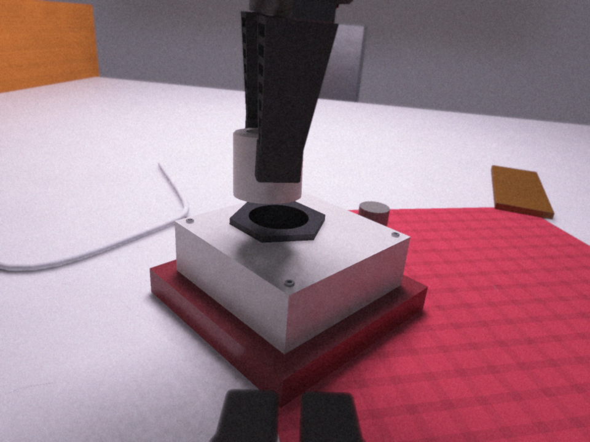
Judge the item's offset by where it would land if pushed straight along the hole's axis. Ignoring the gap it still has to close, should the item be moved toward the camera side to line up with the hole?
No
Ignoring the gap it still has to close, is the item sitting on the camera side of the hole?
Yes
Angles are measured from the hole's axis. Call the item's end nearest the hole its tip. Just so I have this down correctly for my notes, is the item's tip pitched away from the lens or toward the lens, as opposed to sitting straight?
Toward
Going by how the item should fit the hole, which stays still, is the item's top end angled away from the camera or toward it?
The top end is angled 6 degrees away from the camera.
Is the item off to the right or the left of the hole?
It's off to the left.
